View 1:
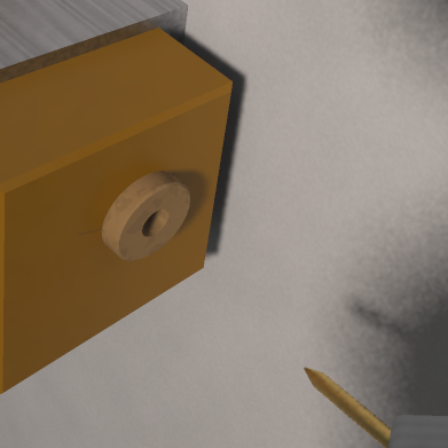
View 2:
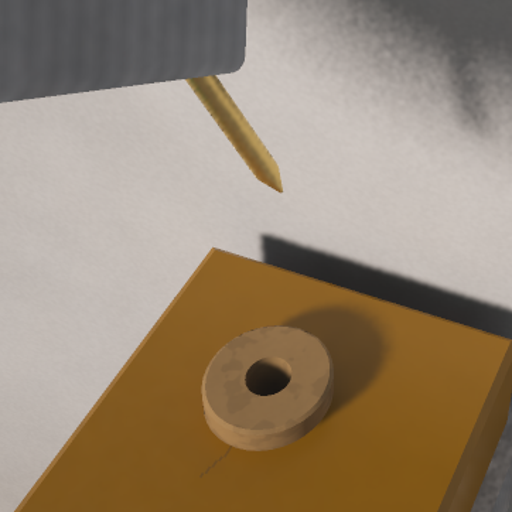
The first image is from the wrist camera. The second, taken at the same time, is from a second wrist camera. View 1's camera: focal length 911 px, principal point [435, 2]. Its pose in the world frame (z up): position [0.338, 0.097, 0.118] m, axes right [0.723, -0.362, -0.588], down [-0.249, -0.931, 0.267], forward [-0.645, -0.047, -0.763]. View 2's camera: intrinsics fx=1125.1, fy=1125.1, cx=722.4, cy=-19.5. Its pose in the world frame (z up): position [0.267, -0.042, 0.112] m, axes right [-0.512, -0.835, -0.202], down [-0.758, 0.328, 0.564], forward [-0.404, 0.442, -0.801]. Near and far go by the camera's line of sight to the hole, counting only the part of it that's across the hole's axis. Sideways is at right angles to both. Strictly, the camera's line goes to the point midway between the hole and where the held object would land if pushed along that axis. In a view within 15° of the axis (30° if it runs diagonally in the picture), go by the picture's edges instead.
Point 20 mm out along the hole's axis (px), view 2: [260, 268]
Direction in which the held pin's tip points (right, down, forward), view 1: [-0.69, -0.22, 0.69]
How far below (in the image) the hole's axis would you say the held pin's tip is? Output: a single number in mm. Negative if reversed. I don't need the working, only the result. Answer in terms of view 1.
1.4
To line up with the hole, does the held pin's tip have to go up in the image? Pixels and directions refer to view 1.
Yes
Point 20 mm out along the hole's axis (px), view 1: [243, 300]
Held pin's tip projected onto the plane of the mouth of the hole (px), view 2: [291, 381]
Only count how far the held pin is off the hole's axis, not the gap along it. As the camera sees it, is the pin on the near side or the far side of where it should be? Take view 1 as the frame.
the far side
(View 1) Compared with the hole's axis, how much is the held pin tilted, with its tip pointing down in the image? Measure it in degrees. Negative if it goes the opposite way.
1
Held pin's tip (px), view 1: [304, 368]
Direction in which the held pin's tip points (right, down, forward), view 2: [0.14, 0.71, 0.69]
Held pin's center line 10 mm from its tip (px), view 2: [236, 128]
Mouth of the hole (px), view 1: [155, 222]
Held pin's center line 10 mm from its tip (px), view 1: [348, 405]
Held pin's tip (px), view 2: [281, 191]
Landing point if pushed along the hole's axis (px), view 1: [155, 234]
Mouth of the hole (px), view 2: [268, 376]
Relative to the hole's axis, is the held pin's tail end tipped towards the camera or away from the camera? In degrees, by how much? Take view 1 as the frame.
21° towards
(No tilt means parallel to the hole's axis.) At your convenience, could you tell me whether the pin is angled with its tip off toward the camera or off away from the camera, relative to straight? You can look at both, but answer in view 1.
Away
